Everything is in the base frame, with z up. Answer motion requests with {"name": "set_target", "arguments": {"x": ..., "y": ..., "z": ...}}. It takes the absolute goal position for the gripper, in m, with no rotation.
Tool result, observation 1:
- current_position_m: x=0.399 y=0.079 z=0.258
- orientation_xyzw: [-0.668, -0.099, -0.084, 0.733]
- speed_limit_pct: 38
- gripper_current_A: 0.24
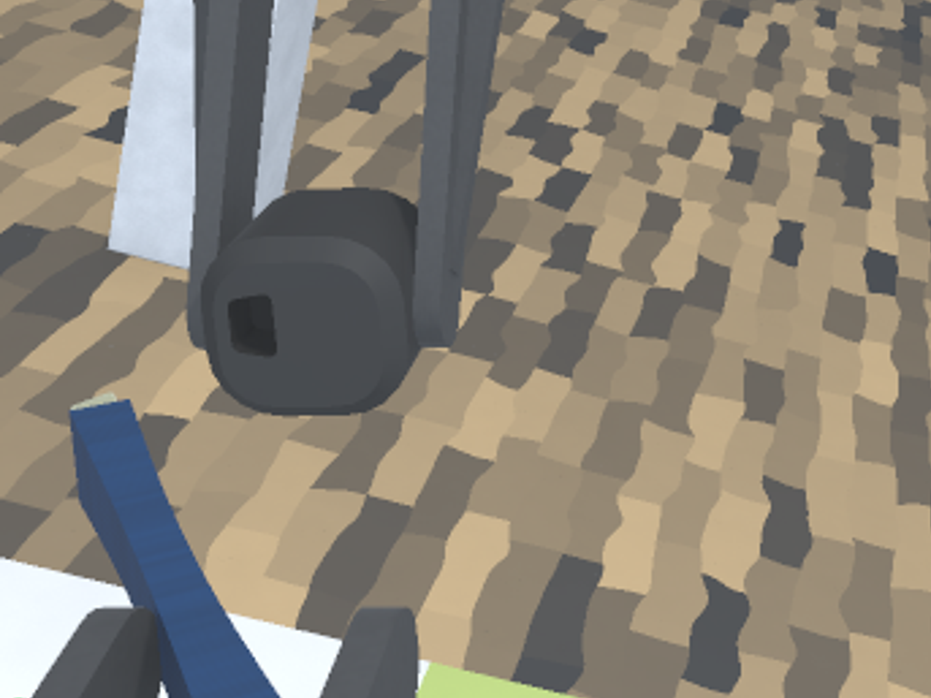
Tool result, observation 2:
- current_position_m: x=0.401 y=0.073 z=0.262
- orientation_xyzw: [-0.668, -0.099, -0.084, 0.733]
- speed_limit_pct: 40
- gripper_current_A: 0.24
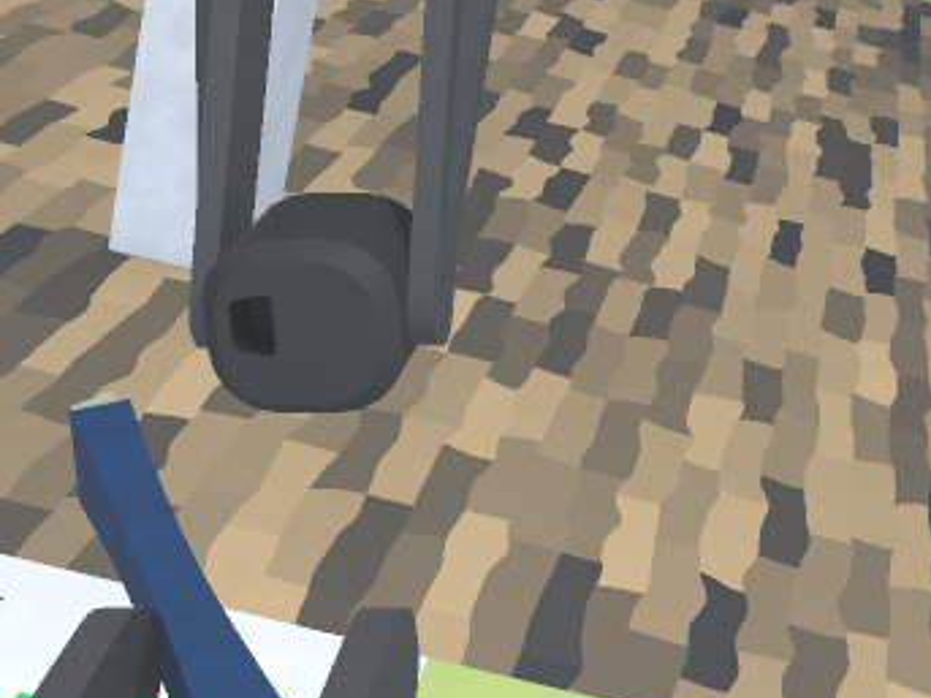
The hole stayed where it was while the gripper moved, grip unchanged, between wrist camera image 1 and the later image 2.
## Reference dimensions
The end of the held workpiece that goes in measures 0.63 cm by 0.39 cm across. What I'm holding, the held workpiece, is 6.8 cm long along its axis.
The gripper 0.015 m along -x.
{"name": "set_target", "arguments": {"x": 0.386, "y": 0.073, "z": 0.262}}

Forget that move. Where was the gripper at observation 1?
x=0.399 y=0.079 z=0.258
